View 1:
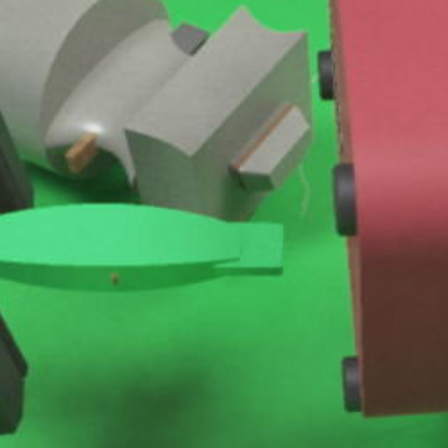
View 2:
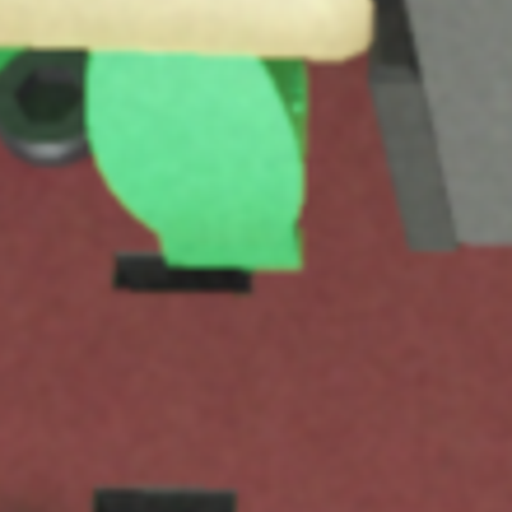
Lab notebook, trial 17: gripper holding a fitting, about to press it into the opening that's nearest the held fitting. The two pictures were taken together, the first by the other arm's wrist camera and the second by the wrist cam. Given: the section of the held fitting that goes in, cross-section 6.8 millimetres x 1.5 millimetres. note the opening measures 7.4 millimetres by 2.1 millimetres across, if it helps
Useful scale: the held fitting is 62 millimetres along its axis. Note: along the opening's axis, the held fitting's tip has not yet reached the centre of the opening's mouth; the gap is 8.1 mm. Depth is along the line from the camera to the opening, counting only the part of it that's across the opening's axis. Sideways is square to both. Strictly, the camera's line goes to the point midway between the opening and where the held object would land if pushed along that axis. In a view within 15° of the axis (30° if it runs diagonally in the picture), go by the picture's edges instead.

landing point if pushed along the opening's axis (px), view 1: (351, 244)
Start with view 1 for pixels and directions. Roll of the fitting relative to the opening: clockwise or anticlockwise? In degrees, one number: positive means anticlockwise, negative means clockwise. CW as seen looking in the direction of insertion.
0.0
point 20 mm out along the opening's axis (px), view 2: (130, 120)
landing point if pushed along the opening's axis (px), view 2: (253, 310)
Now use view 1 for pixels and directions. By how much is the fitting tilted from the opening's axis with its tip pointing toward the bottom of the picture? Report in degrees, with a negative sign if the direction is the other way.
4.3
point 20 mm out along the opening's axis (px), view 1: (184, 293)
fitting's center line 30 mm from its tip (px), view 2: (182, 35)
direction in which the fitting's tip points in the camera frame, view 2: [-0.08, 0.32, 0.95]
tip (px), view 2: (235, 253)
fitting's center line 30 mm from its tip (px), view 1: (26, 247)
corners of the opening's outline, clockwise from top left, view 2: (117, 254), (253, 257), (250, 292), (114, 289)
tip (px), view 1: (282, 249)
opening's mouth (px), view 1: (353, 282)
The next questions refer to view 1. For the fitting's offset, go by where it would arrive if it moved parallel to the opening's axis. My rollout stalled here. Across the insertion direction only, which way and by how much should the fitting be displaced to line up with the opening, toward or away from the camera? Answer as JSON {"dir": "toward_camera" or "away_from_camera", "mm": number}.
{"dir": "toward_camera", "mm": 1.0}
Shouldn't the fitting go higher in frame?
No
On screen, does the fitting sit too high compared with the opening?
Yes
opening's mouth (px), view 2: (183, 273)
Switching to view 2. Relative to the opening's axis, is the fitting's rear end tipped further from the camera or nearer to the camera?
nearer
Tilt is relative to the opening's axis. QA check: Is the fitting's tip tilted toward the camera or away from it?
The tip is tilted 4.3° away from the camera.
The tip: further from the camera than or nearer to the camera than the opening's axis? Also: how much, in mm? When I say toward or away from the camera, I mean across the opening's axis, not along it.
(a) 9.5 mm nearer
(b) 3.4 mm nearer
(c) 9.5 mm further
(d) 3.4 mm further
b
